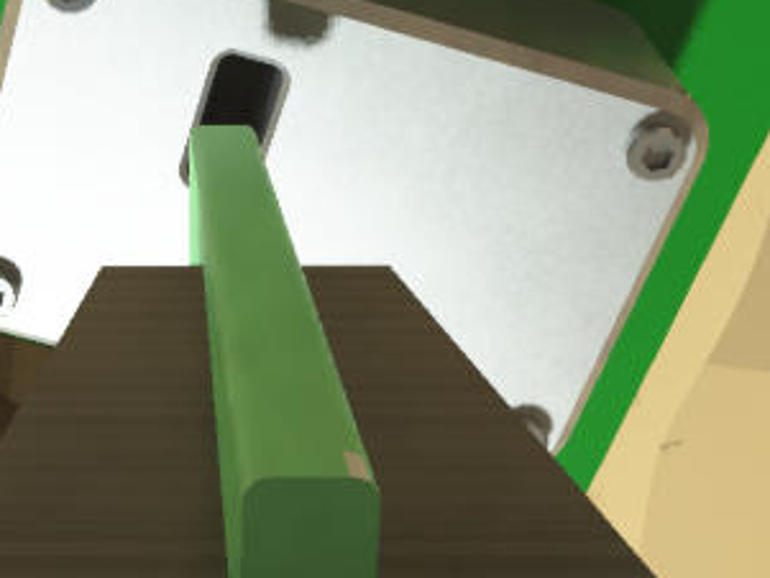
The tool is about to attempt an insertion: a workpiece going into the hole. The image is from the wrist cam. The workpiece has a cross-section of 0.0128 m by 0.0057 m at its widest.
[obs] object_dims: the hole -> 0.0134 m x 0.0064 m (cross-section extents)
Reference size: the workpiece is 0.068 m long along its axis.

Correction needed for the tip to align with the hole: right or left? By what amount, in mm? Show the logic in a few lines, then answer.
Tip at (221, 197), hole at (233, 127)
Gap along the axis ≈ 15.3 mm
Pushed straight in, it lands at (227, 133)
Its miss has a component of 5.8 px left
Scale that way ≈ 10.53 px/mm
Offset = 5.8 / 10.53 = 0.6 mm
So: Right, 0.6 mm
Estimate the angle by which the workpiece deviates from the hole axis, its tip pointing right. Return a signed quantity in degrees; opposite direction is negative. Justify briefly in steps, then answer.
Tip at (221, 197)
50 mm back along its center line: (271, 440)
If it were straight, that would be at (189, 555)
The difference has a component of 70.7 px right
At about 18.42 px/mm, that's 70.7 / 18.42 = 3.8 mm
Its back end leans asin(3.8 / 50) = 4° that way, so its tip points left
So: -4
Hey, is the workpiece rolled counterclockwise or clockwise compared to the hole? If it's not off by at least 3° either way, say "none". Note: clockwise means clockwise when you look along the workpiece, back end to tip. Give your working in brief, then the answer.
Across its tip, its midline runs from (188, 197) to (254, 197)
Matched to the hole, that would run from (189, 189) to (253, 206)
So it's rolled about 16° counterclockwise
So: Counterclockwise
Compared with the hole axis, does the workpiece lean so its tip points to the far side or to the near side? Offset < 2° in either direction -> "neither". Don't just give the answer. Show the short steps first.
Tip at (221, 197)
50 mm back along its center line: (271, 440)
If it were straight, that would be at (189, 555)
The difference has a component of 114.5 px to the near side
At about 15.18 px/mm, that's 114.5 / 15.18 = 7.5 mm
Its back end leans asin(7.5 / 50) = 9° that way, so its tip points to the far side
So: Far side
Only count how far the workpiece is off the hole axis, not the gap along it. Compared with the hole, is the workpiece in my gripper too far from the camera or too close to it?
It's too far from the camera.
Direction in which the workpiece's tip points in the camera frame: [0.00, -0.31, 0.95]
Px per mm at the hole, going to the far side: 9.9
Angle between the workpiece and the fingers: 23°
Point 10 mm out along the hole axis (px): (230, 166)
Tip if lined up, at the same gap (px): (228, 190)
